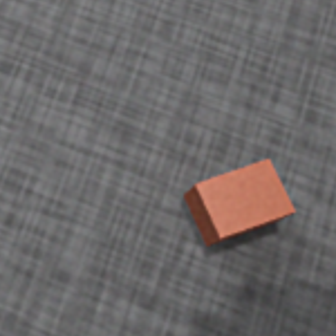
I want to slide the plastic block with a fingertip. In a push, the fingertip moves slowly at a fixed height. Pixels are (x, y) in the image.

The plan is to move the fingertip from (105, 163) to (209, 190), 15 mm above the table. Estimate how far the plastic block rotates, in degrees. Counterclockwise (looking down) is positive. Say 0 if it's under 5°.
0
